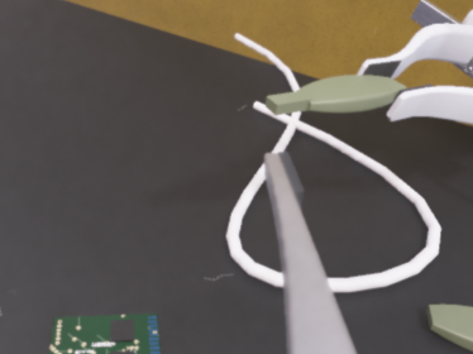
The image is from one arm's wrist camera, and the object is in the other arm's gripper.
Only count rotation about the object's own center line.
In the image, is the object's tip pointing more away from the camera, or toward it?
Toward

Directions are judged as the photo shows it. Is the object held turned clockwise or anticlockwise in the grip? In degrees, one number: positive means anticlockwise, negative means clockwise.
15
